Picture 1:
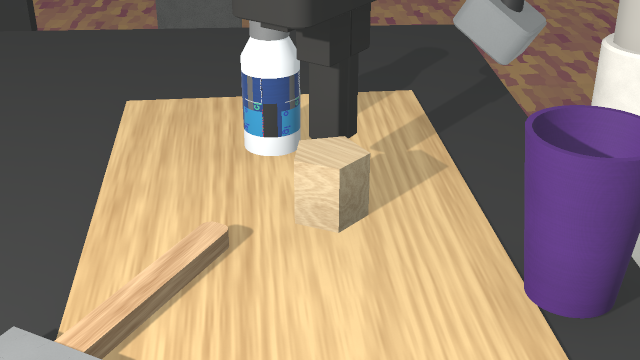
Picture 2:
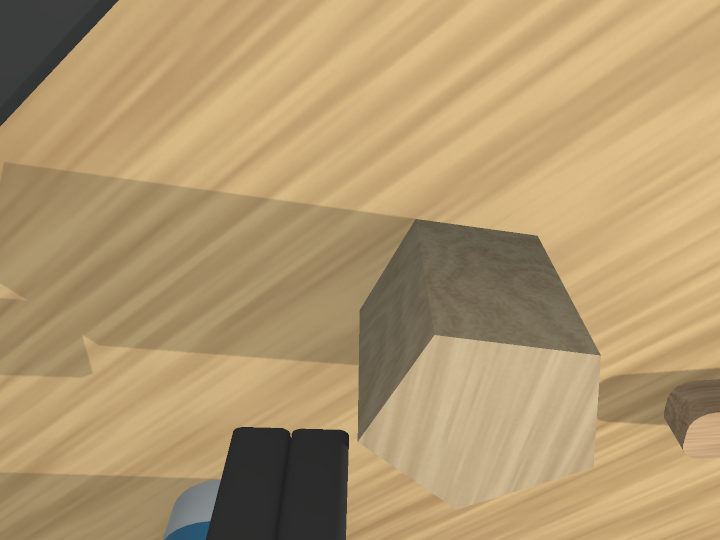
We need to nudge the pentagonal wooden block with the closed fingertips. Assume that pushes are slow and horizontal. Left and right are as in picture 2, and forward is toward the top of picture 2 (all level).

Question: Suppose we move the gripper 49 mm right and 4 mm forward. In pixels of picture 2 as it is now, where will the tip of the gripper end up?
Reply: (512, 448)

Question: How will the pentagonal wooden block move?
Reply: It slides, and turns counterclockwise by about 40° (seen from above).
